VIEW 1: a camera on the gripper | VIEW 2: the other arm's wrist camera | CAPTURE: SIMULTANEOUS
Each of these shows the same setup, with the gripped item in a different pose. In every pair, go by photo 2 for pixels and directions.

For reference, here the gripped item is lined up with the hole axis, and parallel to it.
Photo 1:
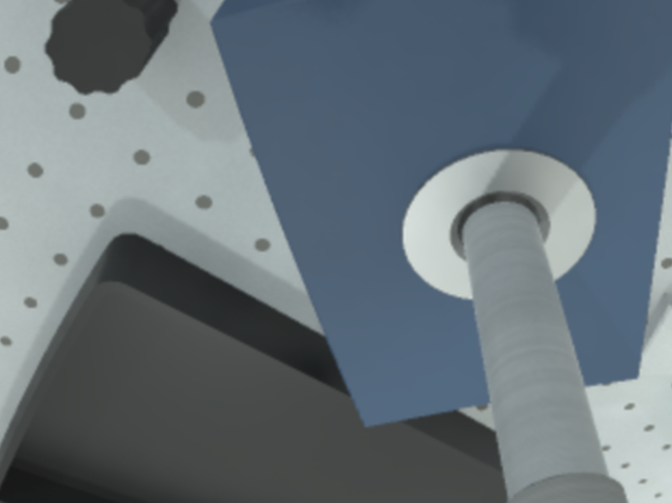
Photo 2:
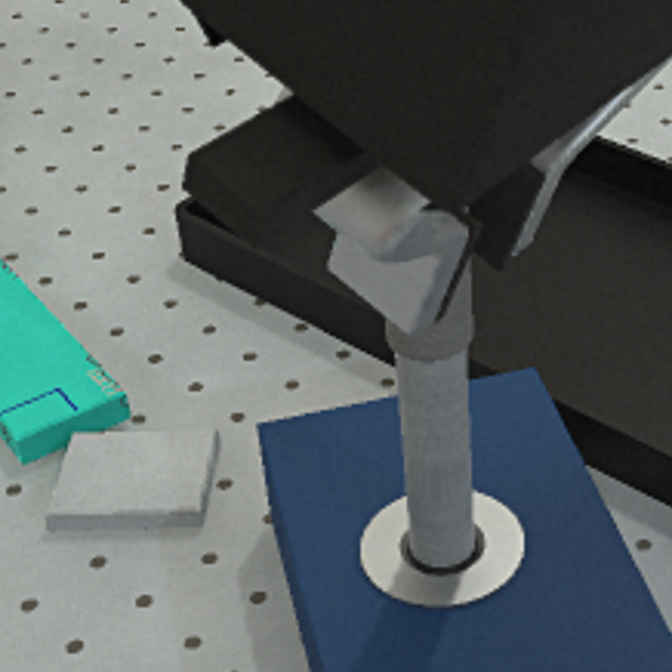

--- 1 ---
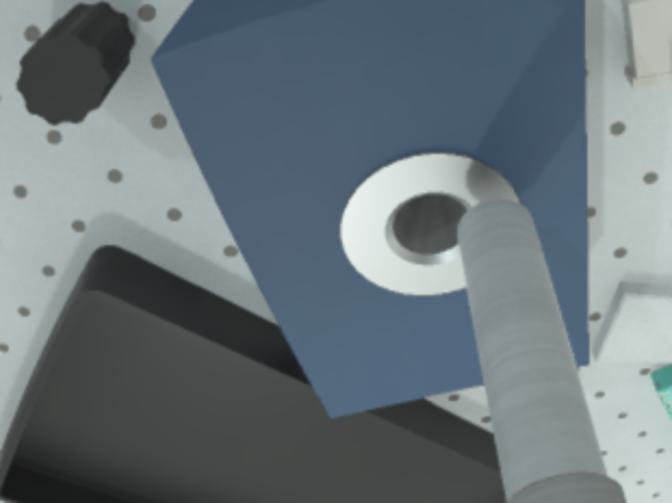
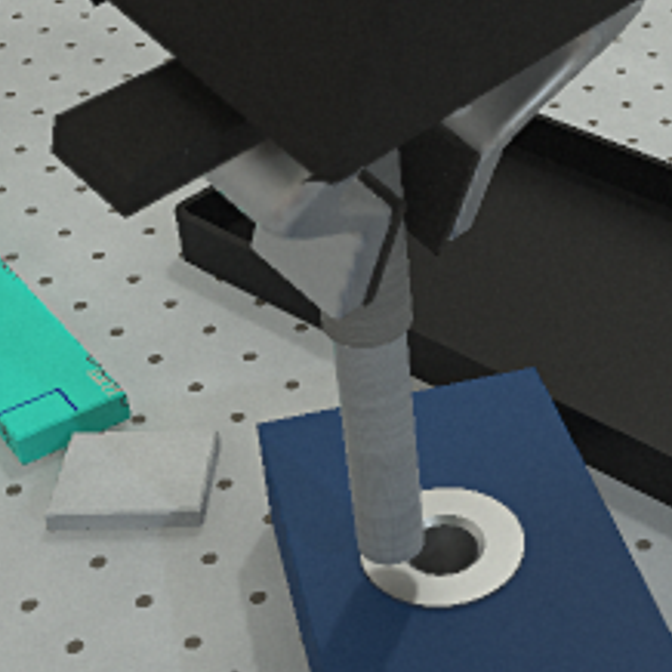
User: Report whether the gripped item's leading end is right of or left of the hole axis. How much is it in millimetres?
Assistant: 8 mm left
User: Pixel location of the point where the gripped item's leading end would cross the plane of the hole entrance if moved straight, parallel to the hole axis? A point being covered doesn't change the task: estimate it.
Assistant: [393, 571]

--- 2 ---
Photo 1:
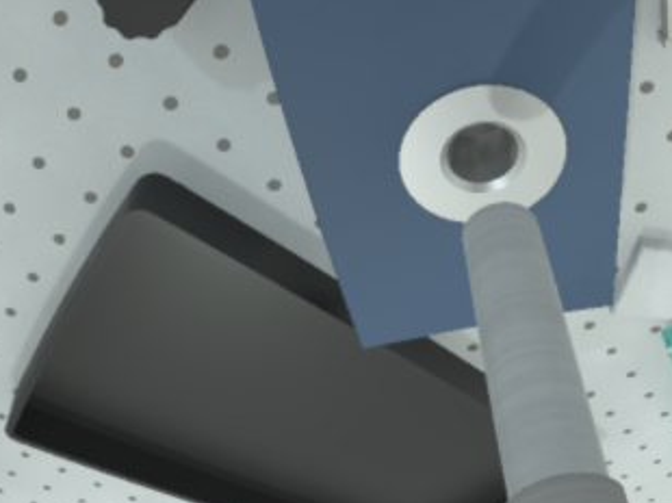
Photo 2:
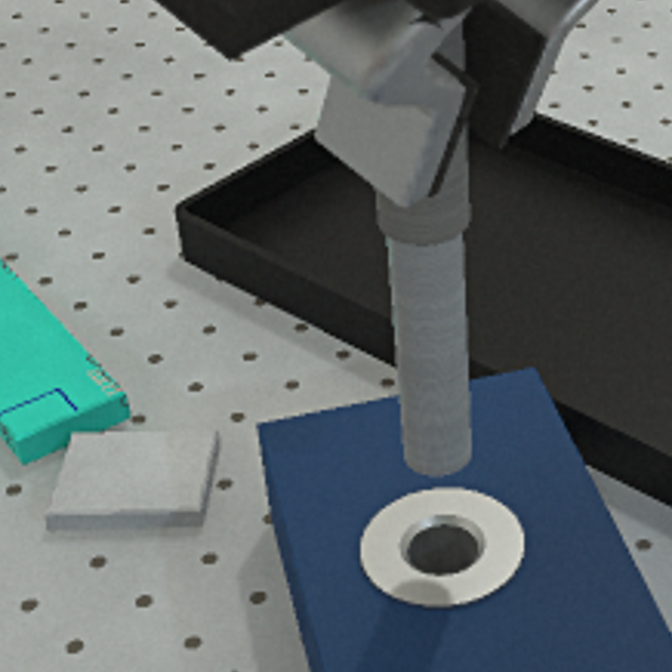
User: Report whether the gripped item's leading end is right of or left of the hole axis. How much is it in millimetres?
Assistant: 0 mm
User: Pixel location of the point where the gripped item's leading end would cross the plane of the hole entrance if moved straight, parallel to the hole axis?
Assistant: [443, 546]

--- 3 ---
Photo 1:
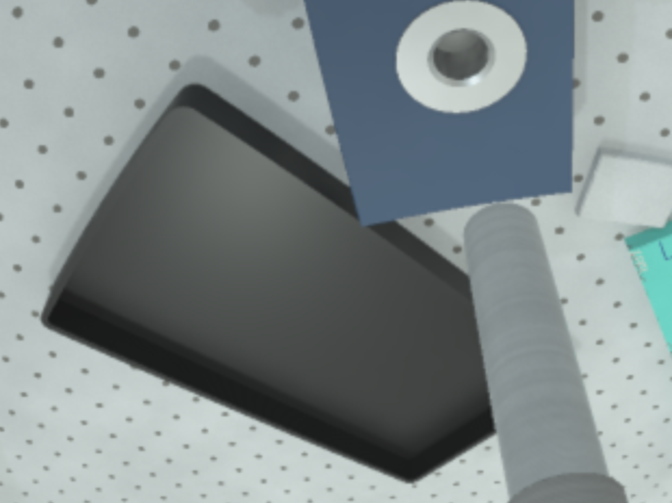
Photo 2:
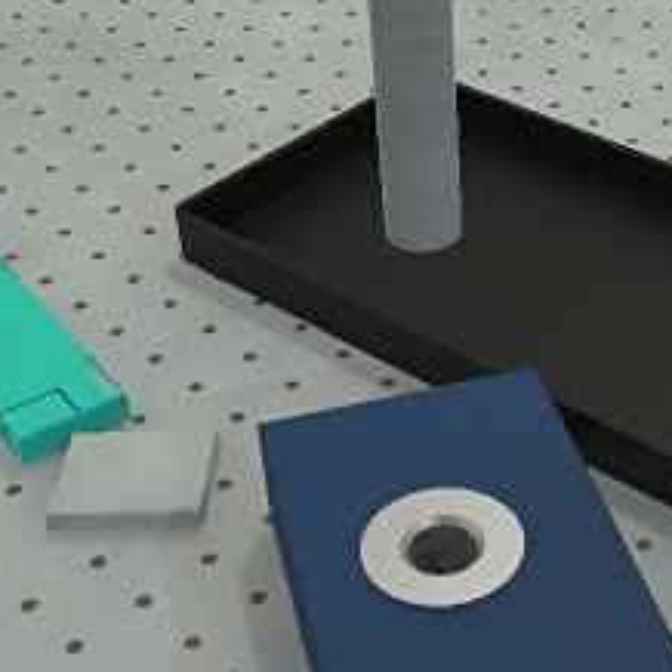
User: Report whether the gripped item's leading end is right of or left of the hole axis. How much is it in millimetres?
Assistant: 0 mm
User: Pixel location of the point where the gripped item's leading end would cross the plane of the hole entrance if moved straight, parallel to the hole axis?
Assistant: [442, 544]

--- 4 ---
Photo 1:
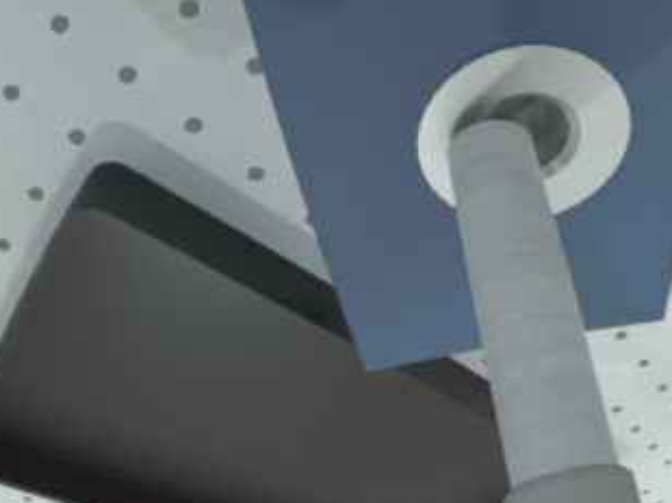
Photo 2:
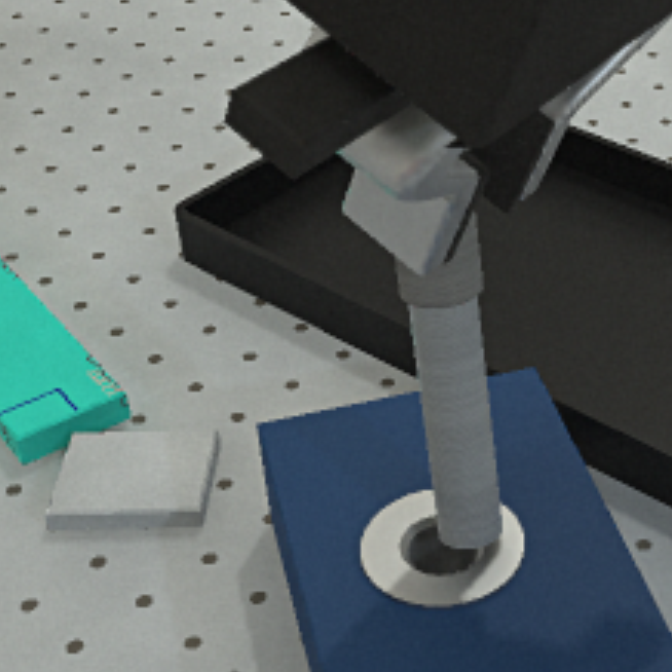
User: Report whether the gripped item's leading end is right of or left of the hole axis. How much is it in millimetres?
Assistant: 5 mm right
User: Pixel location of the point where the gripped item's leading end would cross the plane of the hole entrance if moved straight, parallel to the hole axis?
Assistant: [471, 539]
